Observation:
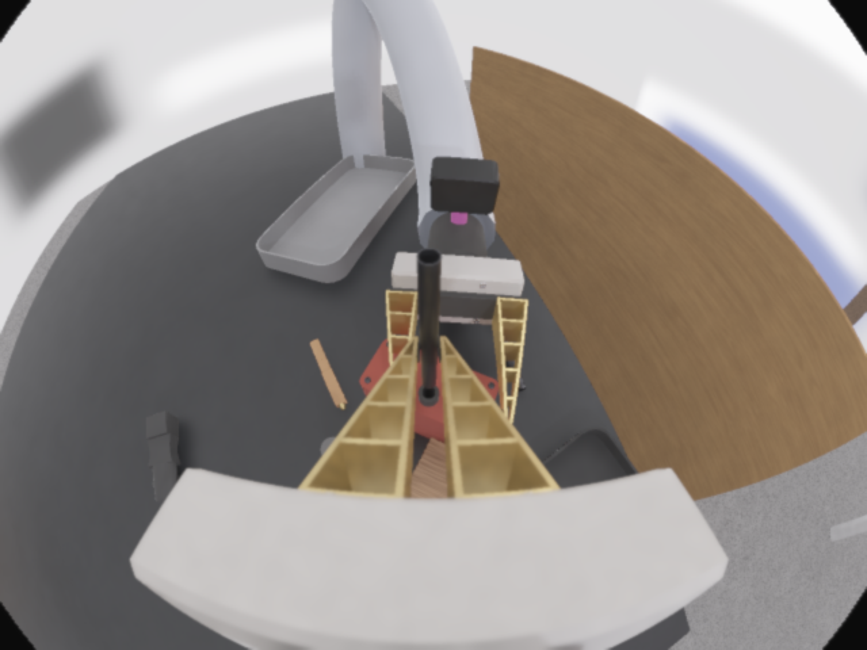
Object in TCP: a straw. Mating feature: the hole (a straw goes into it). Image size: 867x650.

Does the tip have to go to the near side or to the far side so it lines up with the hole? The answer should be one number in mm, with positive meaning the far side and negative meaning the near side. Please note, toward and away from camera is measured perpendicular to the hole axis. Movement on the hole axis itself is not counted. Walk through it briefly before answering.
Tip at (429, 381), hole at (428, 392)
Gap along the axis ≈ 19.4 mm
Pushed straight in, it lands at (429, 394)
Its miss has a component of 2.4 px to the near side
Scale that way ≈ 1.48 px/mm
Offset = 2.4 / 1.48 = 1.6 mm
So: 1.6
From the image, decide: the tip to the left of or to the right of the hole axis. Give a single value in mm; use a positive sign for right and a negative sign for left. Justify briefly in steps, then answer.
Tip at (429, 381), hole at (428, 392)
Gap along the axis ≈ 19.4 mm
Pushed straight in, it lands at (429, 394)
Its miss has a component of 0.3 px right
Scale that way ≈ 1.62 px/mm
Offset = 0.3 / 1.62 = 0.2 mm
So: 0.2
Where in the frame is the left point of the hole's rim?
(421, 392)
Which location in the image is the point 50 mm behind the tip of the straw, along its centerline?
(429, 334)
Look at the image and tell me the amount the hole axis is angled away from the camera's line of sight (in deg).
22°
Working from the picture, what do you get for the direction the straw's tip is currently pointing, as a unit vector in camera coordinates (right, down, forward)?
[0.00, 0.57, 0.82]
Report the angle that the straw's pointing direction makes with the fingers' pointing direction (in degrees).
58°
